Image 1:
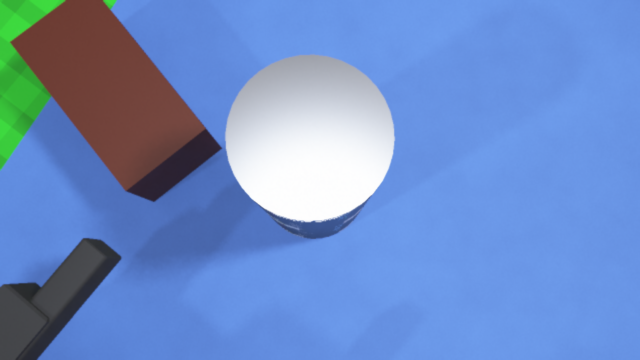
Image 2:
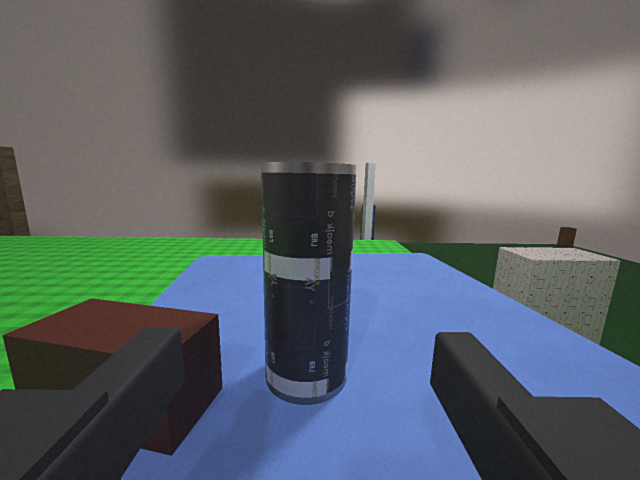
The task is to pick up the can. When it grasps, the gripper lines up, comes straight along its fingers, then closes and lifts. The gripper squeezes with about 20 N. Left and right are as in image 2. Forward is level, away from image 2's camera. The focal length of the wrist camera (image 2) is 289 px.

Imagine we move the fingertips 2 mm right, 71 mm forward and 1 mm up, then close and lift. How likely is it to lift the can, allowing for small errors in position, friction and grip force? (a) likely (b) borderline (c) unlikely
b
